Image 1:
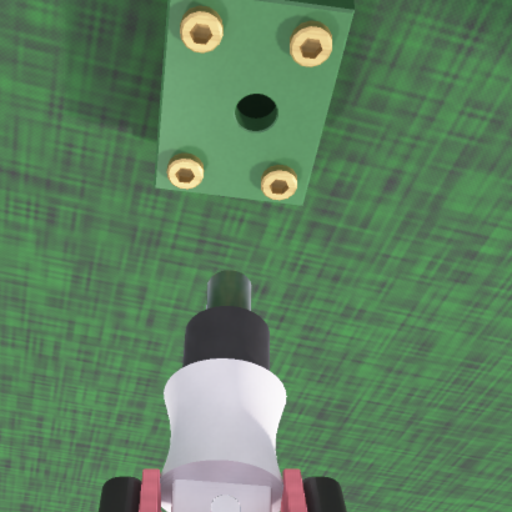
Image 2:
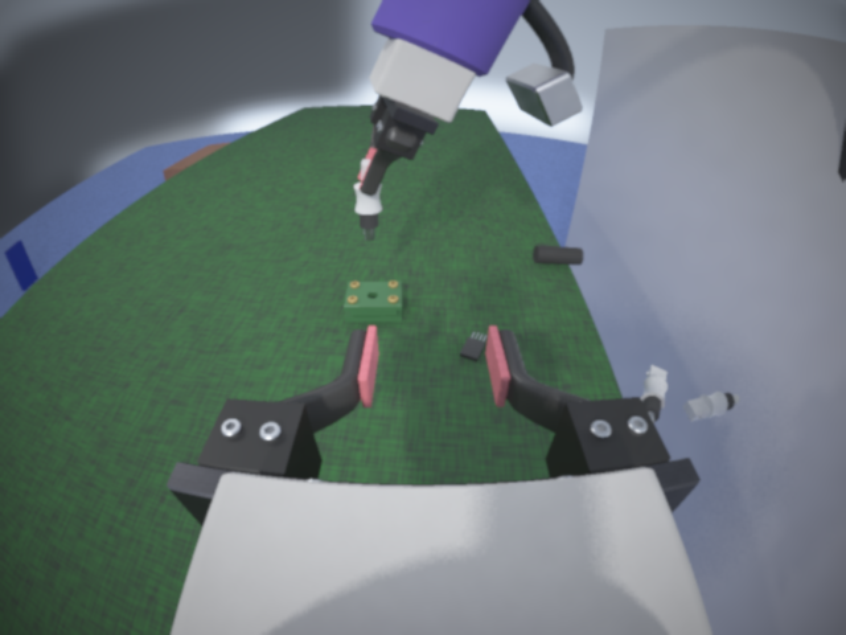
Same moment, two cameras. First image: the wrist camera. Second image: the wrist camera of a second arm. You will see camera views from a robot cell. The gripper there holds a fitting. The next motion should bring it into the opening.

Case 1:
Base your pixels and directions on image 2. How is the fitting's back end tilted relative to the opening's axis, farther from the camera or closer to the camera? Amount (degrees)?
0°

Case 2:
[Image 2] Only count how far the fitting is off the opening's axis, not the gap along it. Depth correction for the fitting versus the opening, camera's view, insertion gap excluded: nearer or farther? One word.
nearer

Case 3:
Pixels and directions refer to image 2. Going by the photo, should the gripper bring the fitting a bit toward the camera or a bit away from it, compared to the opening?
A bit toward the camera, 3 mm.
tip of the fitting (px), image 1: [229, 285]
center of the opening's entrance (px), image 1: [256, 113]
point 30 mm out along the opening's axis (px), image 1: [253, 237]
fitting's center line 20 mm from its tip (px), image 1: [224, 398]
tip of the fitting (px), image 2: [369, 239]
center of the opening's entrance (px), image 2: [372, 295]
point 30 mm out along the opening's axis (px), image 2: [370, 255]
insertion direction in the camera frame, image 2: [-0.03, 0.77, 0.63]
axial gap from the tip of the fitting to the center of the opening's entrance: 40 mm
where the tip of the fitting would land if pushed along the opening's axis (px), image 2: [372, 292]
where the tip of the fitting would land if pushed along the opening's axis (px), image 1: [236, 112]

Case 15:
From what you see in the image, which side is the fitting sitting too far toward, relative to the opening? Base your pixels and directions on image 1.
The left

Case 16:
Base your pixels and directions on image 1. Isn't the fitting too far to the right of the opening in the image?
No
